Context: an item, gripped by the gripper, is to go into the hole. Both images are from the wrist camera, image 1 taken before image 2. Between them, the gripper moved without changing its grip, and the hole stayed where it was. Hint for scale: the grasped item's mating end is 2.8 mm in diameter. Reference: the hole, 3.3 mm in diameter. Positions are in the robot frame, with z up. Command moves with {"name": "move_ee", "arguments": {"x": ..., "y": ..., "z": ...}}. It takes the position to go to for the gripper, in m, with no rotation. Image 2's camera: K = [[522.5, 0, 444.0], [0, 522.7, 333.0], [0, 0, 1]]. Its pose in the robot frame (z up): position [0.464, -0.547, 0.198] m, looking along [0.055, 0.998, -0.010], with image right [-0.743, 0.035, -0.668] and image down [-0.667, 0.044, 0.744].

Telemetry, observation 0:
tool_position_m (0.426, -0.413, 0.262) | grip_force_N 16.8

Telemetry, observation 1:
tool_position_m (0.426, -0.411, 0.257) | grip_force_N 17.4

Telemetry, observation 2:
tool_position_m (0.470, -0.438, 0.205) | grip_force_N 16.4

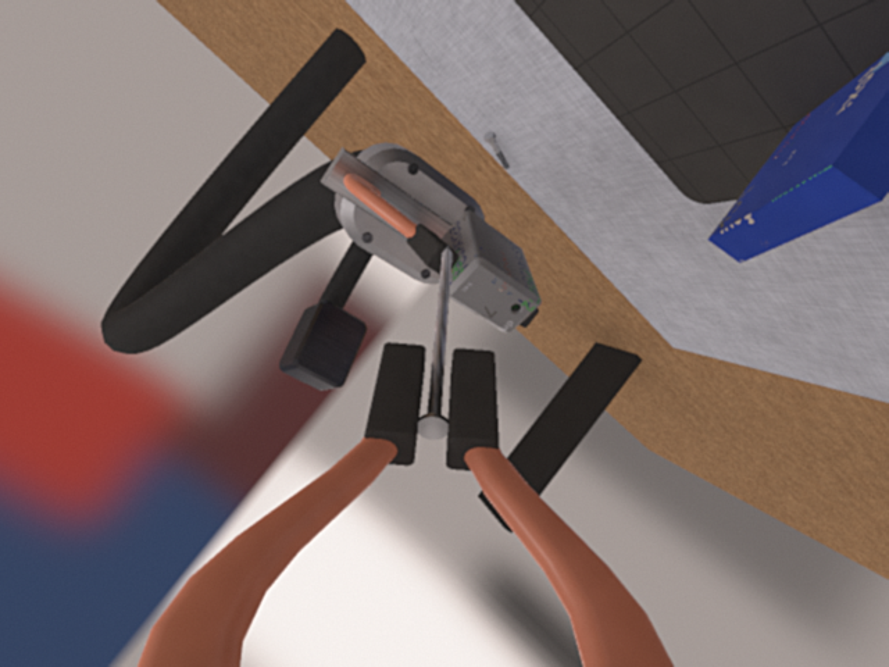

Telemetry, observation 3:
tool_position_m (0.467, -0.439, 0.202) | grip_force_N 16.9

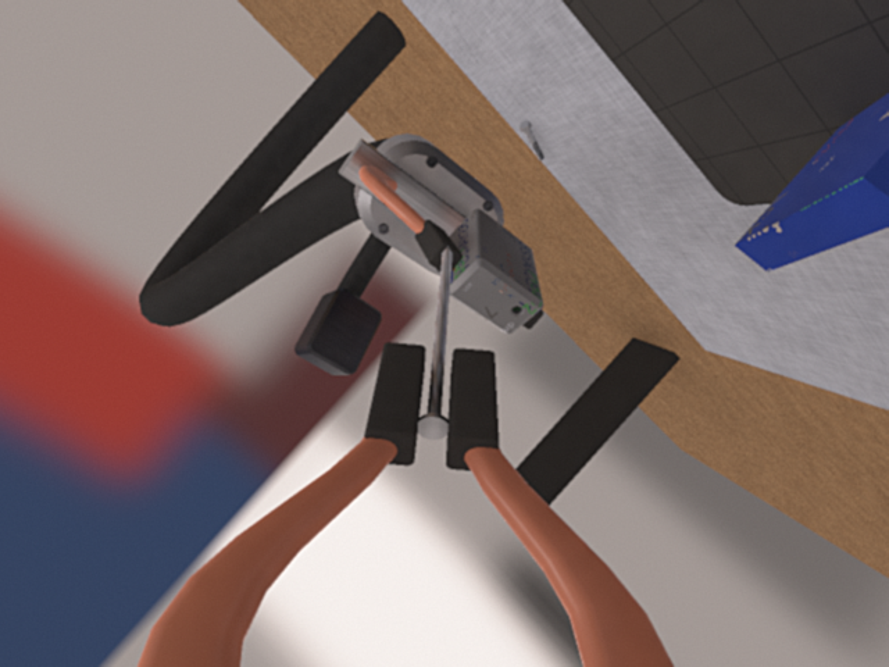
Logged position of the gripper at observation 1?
(0.426, -0.411, 0.257)
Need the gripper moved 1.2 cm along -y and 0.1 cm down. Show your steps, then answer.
Now at (0.467, -0.439, 0.202)
Move by (0.000, -0.012, -0.001)
x: 0.467 + 0.000 = 0.467
y: -0.439 - 0.012 = -0.451
z: 0.202 - 0.001 = 0.201
Answer: {"name": "move_ee", "arguments": {"x": 0.467, "y": -0.451, "z": 0.201}}
